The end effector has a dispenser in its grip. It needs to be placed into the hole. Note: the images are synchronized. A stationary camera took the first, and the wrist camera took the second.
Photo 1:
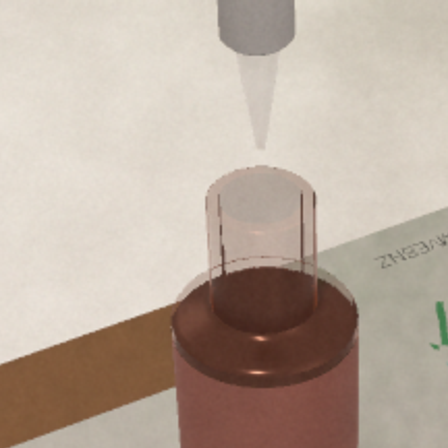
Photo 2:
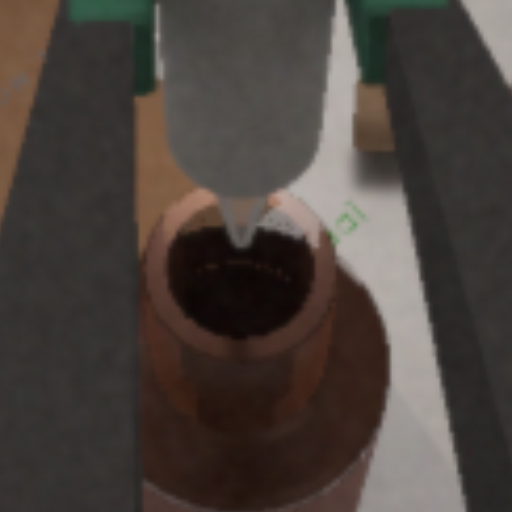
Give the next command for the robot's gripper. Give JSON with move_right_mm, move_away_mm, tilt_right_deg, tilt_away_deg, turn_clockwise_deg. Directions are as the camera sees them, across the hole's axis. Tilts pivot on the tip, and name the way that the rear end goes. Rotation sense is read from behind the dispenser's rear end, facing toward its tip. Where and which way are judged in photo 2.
{"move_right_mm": 0.0, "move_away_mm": 1.5, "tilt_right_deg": 0, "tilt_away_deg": 0, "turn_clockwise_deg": 0}
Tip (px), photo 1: (260, 147)
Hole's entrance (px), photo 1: (260, 198)
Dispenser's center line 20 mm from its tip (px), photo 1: (258, 65)
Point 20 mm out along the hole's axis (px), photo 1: (257, 119)
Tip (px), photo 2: (241, 239)
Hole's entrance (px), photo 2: (240, 267)
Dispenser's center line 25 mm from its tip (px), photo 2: (243, 139)
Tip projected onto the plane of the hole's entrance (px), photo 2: (240, 279)
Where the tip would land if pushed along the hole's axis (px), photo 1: (262, 194)

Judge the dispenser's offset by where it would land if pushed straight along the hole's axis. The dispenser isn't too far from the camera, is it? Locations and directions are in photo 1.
Yes, it is.
